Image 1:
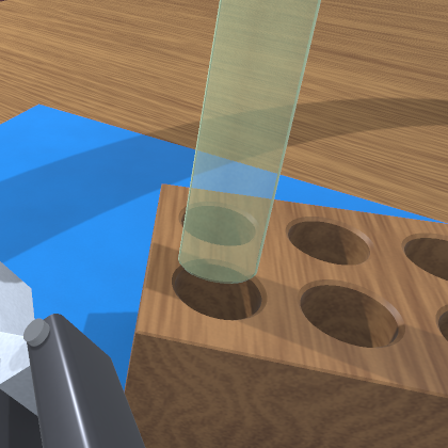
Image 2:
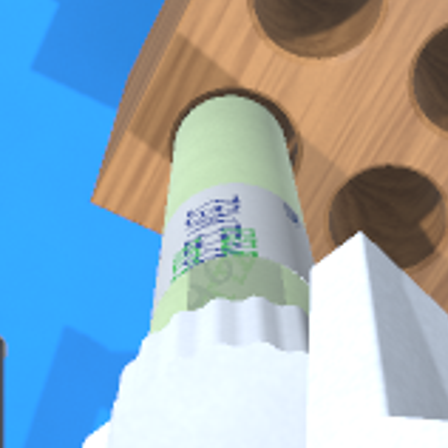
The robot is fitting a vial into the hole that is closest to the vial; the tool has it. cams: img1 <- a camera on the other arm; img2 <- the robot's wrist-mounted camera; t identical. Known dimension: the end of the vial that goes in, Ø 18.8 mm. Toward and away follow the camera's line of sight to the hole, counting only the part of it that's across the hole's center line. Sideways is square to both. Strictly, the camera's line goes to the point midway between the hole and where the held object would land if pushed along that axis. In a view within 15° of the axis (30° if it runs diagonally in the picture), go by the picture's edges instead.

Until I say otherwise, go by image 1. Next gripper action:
Swing the vial's rear end 4.4° to the right and 11.9° toward the viewer, pivoting on its leading end. Shift the vial 2 mm to the right and 1 mm toward the viewer. Then guide it straight in.
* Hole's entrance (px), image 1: (218, 287)
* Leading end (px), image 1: (216, 267)
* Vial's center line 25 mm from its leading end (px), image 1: (235, 171)
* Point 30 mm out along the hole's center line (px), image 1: (249, 185)
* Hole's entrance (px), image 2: (235, 150)
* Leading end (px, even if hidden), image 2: (230, 150)
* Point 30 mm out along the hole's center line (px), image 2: (227, 232)
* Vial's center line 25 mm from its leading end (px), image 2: (232, 186)
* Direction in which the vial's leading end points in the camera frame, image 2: [-0.08, -0.30, 0.95]
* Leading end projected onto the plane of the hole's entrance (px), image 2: (231, 138)
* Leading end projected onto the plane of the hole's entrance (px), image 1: (211, 282)
